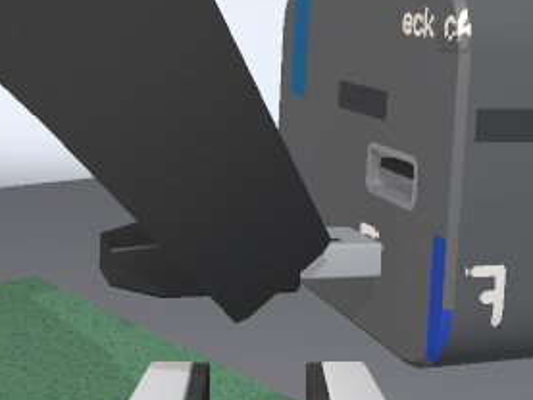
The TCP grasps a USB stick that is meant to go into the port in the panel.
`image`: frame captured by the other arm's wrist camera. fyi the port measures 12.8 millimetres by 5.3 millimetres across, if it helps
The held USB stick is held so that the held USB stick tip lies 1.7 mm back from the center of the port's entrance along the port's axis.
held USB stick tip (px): (365, 250)
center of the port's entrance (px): (390, 174)
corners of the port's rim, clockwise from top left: (371, 148), (414, 164), (411, 203), (368, 184)
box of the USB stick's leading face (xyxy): [348, 226, 383, 276]
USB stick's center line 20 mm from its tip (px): (227, 254)
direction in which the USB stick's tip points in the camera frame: [0.96, 0.02, 0.30]
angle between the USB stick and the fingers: 51 degrees
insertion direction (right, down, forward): [0.94, 0.01, 0.34]
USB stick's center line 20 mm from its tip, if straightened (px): (229, 257)
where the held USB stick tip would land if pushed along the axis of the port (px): (376, 250)
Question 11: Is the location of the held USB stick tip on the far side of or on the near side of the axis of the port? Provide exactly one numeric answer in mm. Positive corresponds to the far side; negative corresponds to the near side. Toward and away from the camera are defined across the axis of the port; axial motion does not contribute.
5.6
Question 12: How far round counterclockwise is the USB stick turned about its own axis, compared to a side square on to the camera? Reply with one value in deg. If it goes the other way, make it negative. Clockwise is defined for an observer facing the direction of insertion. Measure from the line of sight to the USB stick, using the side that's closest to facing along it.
-13
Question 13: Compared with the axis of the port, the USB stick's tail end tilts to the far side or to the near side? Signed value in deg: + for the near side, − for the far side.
-3
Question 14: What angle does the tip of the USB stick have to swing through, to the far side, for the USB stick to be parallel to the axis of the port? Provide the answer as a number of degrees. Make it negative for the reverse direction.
3
